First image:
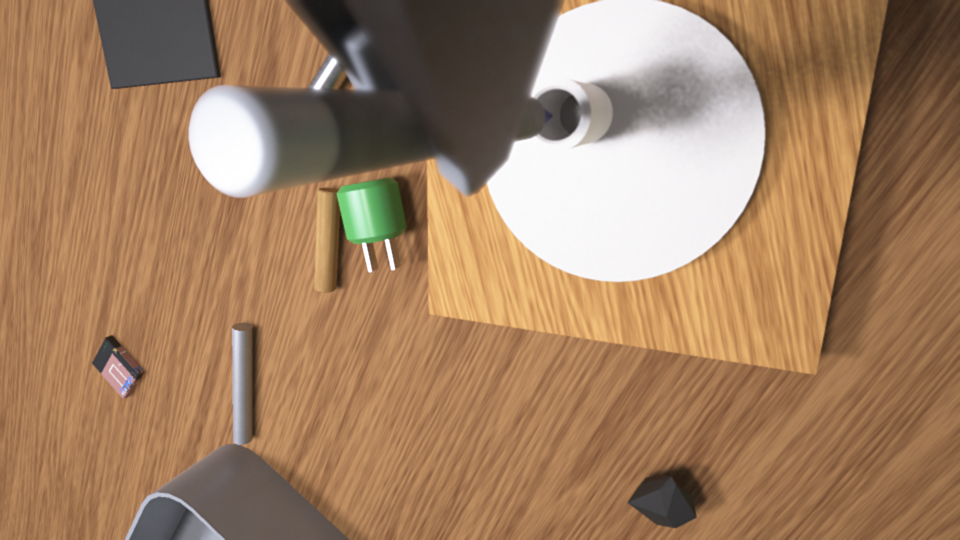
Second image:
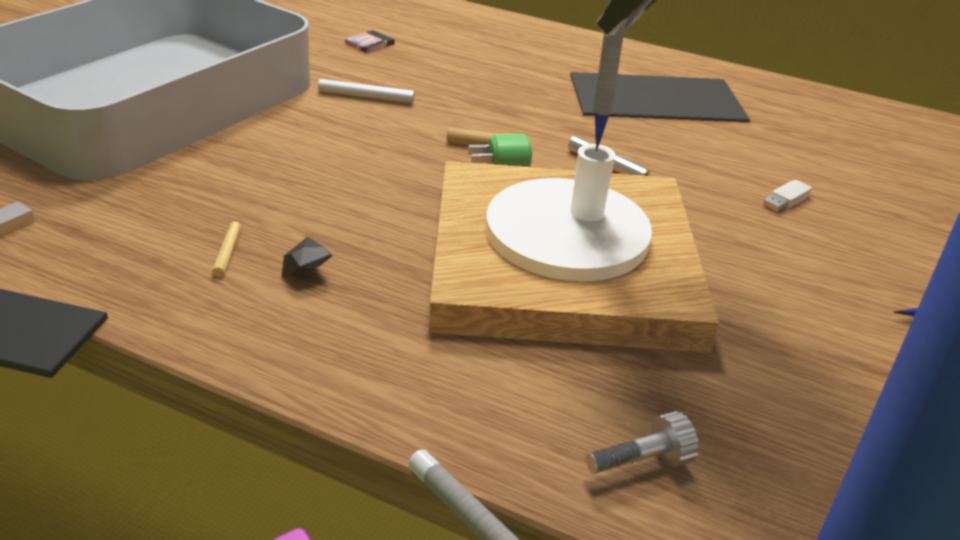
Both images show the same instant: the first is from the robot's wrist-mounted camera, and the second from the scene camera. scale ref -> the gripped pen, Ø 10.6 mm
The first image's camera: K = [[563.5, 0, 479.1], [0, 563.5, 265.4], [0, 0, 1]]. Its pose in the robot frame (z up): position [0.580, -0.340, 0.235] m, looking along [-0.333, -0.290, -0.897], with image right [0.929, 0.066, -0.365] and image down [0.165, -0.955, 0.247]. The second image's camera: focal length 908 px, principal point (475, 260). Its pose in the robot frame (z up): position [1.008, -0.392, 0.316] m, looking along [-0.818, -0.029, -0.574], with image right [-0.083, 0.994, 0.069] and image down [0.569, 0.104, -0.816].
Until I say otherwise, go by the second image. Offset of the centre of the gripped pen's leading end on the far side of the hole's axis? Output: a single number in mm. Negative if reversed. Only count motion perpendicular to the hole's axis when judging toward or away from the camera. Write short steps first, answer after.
The second image: leading end at (596, 150), hole at (596, 153)
The first image: leading end at (550, 115), hole at (554, 115)
Let g be the gap along the axis, d the offset away from the second image's camera, and s the offset to the right in the second image
s ≈ -0.3 mm
In the second image it looks 1.4 mm out along the axis: 0.89 g + 0.46 d = 1.4
In the first image it looks 1.2 mm out along the axis: 0.24 g + 0.95 d - 0.19 s = 1.2
Solving: g = 1.1 mm, d = 0.9 mm
Final answer: 0.9
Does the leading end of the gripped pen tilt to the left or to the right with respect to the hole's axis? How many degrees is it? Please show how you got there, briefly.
Leading end at (596, 150)
50 mm back along its center line: (608, 69)
If it were straight, that would be at (609, 69)
The difference has a component of 1.3 px to the left
At about 1.85 px/mm, that's 1.3 / 1.85 = 0.7 mm
Its tail end leans asin(0.7 / 50) = 1° that way, so its leading end points to the right
Final answer: right, 1 degree
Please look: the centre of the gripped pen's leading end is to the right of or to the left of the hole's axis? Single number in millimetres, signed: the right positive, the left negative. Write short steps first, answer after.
Leading end at (596, 150), hole at (596, 153)
Gap along the axis ≈ 1.1 mm
Pushed straight in, it lands at (596, 152)
Its miss has a component of 0.6 px to the left
Scale that way ≈ 1.74 px/mm
Offset = 0.6 / 1.74 = 0.3 mm
Final answer: -0.3
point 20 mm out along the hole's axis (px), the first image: (535, 115)
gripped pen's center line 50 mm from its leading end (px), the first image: (489, 120)
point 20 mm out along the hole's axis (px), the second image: (601, 121)
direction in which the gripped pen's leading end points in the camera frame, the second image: [-0.06, 0.82, 0.57]
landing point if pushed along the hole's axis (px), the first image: (551, 115)
